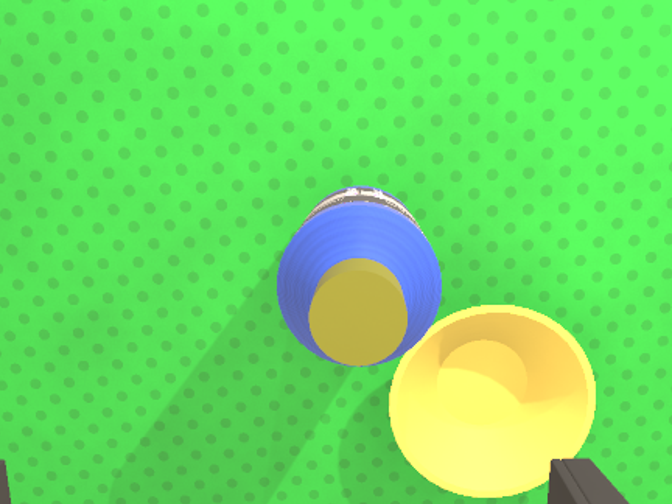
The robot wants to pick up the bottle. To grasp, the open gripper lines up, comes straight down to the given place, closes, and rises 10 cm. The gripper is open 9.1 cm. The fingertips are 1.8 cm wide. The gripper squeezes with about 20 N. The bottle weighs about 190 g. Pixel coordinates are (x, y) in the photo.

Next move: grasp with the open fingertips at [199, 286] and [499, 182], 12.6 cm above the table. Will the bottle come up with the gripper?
No
